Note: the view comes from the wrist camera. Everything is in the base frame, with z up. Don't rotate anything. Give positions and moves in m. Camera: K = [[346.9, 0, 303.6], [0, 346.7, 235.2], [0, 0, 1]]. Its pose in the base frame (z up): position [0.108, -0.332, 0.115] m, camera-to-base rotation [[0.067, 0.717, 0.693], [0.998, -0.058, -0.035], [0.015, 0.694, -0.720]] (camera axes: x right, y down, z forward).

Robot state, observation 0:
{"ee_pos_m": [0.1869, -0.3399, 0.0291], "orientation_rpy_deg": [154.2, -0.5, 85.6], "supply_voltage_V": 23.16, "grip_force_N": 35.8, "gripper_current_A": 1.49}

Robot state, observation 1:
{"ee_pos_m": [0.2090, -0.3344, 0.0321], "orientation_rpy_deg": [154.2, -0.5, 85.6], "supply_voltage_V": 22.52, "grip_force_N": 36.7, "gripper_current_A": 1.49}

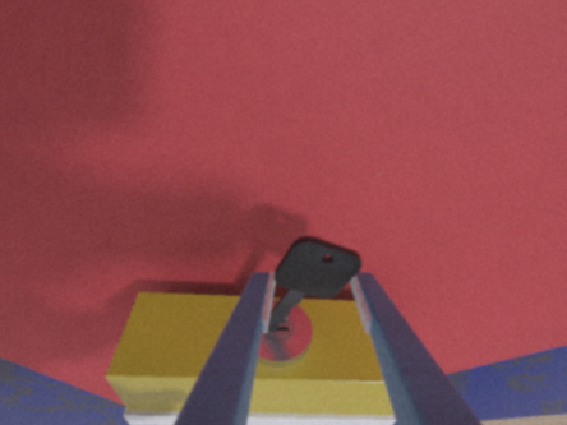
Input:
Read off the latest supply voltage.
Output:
22.52 V
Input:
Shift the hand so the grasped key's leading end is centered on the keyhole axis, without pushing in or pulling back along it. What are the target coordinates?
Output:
[0.2096, -0.3308, 0.0306]
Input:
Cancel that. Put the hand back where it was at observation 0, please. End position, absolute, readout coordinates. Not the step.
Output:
[0.1869, -0.3399, 0.0291]
